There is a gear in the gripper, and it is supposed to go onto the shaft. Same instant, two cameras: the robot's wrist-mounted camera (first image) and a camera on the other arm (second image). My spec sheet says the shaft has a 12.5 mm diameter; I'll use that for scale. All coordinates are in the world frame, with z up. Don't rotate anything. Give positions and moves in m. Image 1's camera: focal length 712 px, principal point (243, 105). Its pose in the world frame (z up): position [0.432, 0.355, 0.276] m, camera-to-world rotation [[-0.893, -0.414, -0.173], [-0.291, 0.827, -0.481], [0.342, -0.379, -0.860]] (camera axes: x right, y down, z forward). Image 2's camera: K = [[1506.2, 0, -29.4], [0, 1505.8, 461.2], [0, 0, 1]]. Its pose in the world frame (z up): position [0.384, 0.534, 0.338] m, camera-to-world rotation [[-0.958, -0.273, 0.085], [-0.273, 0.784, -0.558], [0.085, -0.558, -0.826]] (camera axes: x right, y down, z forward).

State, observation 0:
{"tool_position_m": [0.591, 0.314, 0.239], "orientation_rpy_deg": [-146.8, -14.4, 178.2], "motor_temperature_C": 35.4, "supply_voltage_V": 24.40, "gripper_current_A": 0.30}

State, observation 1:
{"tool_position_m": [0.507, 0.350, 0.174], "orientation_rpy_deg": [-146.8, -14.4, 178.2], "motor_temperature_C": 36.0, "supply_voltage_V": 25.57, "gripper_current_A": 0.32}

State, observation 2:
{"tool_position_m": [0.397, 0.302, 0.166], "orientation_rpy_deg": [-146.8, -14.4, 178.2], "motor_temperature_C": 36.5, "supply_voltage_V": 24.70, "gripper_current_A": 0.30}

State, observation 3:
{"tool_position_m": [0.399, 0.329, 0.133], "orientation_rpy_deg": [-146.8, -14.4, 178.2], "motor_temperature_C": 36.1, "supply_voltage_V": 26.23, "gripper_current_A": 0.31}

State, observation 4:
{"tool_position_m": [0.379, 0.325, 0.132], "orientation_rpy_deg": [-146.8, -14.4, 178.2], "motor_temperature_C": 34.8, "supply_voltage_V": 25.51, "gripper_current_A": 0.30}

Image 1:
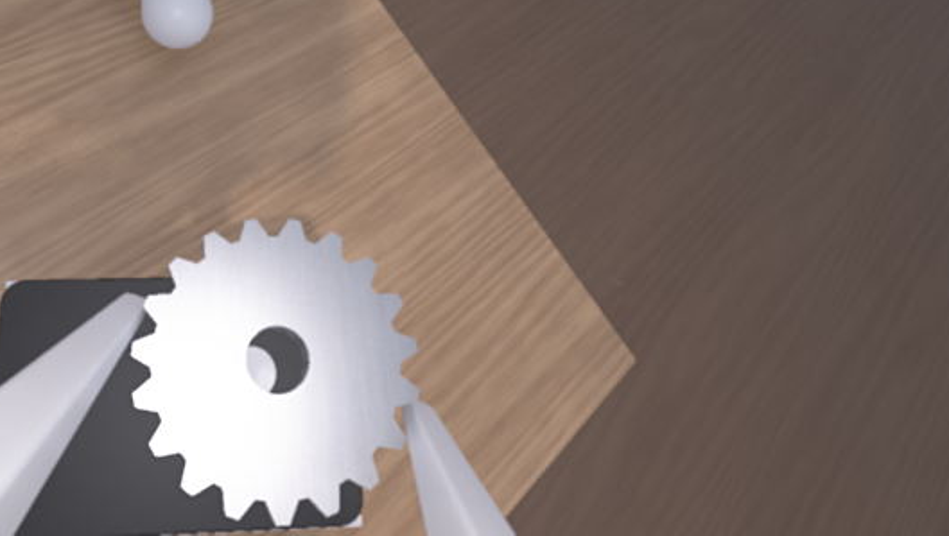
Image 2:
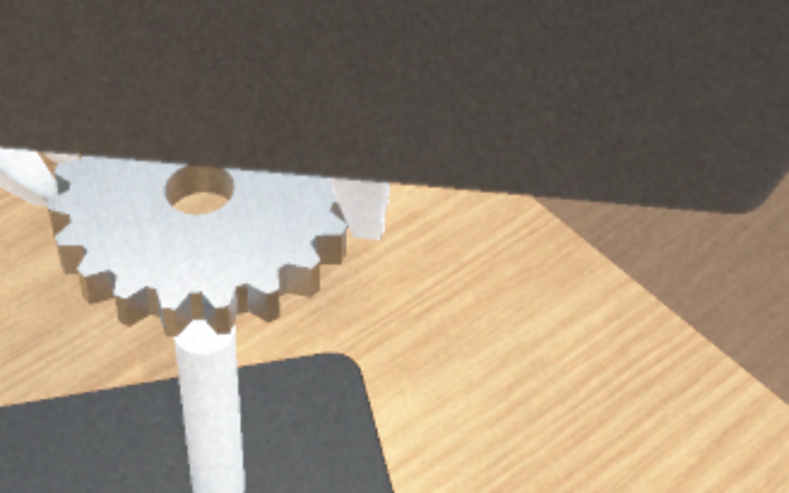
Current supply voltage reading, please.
25.51 V

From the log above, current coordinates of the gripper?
[0.379, 0.325, 0.132]

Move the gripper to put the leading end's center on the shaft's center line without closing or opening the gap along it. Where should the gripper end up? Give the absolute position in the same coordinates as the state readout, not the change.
[0.380, 0.326, 0.132]
